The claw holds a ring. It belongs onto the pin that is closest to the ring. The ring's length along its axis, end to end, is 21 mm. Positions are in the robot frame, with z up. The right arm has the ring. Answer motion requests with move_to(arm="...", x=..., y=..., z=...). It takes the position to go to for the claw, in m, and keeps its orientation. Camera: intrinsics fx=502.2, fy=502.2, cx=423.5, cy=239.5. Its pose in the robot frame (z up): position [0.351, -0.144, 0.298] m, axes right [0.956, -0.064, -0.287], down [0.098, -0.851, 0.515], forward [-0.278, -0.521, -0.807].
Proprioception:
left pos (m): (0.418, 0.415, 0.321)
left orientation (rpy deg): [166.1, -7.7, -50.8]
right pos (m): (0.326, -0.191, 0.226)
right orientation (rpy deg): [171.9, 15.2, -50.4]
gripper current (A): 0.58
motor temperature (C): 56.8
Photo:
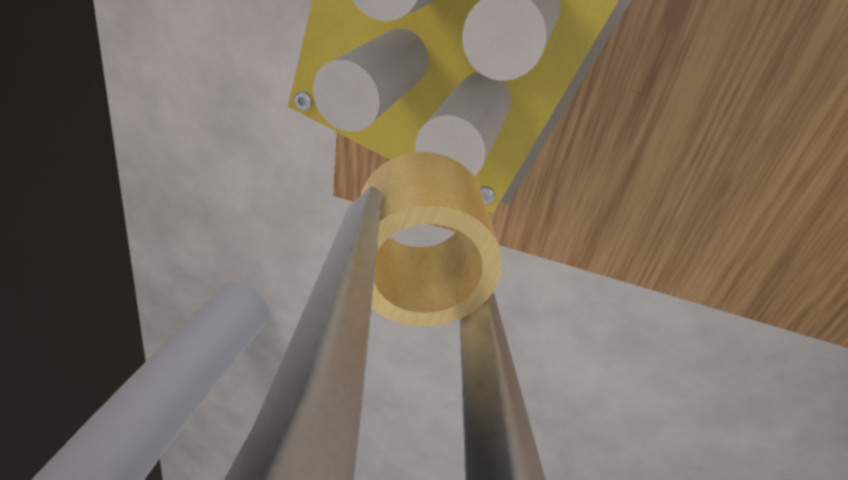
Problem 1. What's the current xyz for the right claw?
(0.326, -0.191, 0.226)
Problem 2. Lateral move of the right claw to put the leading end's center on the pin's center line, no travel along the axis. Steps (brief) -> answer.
Now at (0.326, -0.191, 0.226)
Move by (-0.001, 0.001, 0.000)
x: 0.326 - 0.001 = 0.325
y: -0.191 + 0.001 = -0.190
z: 0.226 + 0.000 = 0.226
So: move_to(arm="right", x=0.325, y=-0.190, z=0.226)
